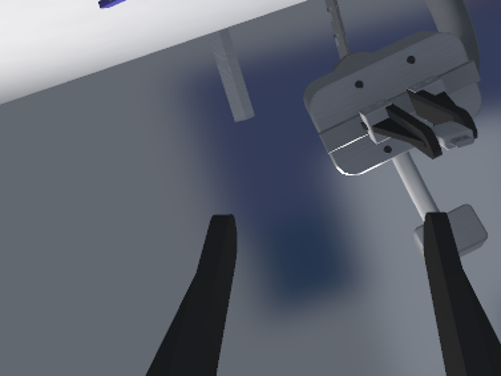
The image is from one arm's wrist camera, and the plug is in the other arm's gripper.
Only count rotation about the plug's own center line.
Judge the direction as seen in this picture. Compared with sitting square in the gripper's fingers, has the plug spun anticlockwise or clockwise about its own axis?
Clockwise

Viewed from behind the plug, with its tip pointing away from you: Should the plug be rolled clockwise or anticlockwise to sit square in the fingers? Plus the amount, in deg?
10° clockwise
